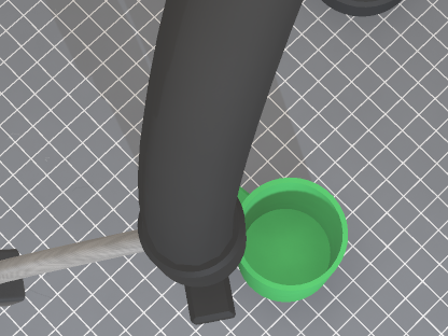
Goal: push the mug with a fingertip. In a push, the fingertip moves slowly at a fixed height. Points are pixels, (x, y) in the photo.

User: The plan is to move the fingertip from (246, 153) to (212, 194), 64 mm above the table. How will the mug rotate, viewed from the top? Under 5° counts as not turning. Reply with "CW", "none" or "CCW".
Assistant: CCW
